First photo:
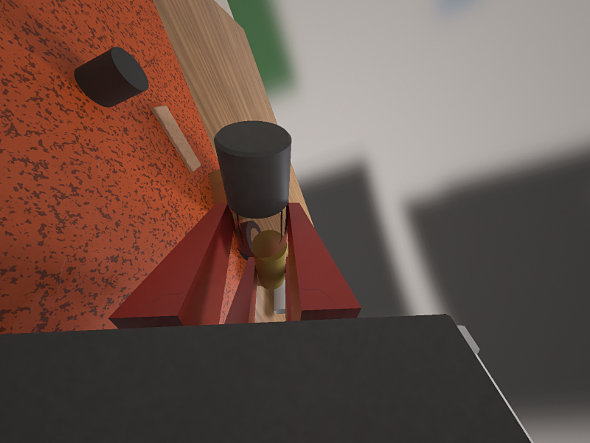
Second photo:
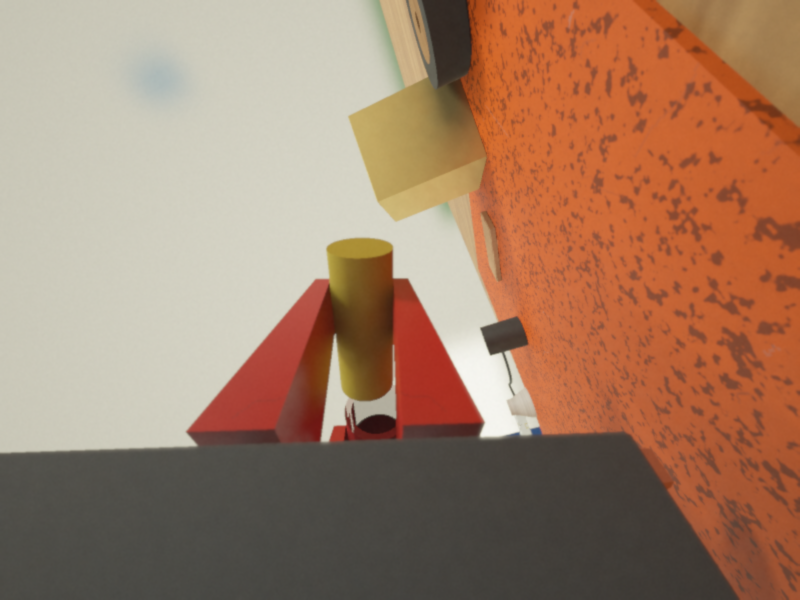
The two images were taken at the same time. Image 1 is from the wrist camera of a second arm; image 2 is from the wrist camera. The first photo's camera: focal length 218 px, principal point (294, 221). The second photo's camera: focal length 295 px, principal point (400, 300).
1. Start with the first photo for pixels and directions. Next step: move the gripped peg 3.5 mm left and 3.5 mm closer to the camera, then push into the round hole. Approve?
Not yet. Swing the gripped peg's rear end 10.8° closer to the camera, pivoting on its tip. Then make that move, and guide it straight in.
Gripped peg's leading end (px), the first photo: (269, 245)
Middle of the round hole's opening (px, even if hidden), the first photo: (261, 236)
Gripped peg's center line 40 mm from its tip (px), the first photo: (271, 272)
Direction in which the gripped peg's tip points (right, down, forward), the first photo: [0.07, -0.55, -0.83]
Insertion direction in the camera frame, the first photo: [0.06, -0.70, -0.72]
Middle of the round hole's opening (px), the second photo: (377, 408)
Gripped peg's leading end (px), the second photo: (367, 381)
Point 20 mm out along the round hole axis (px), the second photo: (375, 373)
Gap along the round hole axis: 10.9 mm
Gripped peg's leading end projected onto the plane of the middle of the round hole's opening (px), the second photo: (368, 399)
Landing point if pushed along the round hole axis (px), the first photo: (268, 230)
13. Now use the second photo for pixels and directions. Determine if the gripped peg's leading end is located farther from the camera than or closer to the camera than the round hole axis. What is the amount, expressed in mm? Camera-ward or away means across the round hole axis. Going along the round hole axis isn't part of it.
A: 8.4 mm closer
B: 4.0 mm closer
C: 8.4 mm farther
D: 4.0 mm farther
D
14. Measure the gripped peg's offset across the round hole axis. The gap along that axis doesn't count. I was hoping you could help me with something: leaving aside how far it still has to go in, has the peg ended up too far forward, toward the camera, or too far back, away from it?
back
